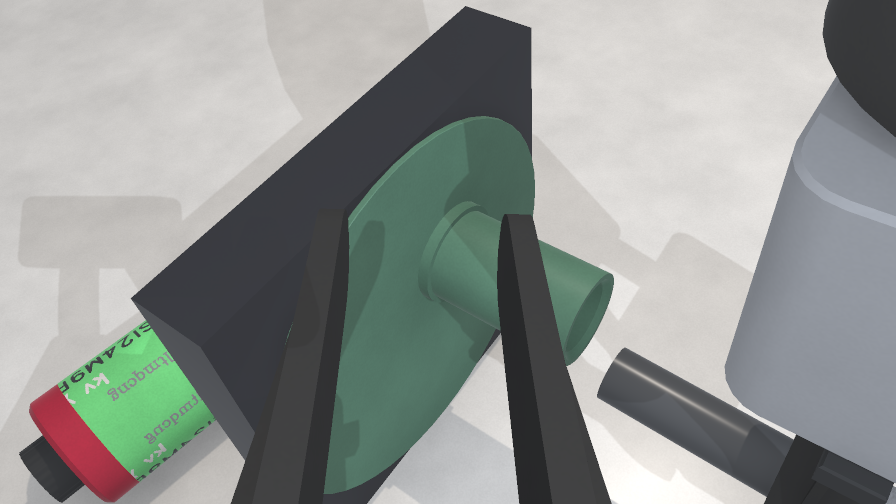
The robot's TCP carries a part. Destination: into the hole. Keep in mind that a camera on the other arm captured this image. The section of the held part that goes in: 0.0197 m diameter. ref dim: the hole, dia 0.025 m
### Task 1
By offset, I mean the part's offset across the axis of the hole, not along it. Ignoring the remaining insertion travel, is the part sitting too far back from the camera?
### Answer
Yes.

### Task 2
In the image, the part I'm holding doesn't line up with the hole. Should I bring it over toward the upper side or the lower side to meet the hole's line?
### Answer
upper

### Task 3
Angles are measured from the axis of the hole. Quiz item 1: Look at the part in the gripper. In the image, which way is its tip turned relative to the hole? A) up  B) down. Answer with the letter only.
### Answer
A

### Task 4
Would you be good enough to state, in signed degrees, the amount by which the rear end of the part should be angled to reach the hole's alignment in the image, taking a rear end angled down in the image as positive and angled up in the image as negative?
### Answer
-2°

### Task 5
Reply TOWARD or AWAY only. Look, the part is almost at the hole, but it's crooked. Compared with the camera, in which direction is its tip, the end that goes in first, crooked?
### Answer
TOWARD

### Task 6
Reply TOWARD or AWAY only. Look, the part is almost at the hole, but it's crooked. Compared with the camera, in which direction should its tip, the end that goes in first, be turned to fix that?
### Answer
AWAY

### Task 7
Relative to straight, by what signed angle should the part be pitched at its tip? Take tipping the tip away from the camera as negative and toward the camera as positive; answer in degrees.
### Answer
-2°
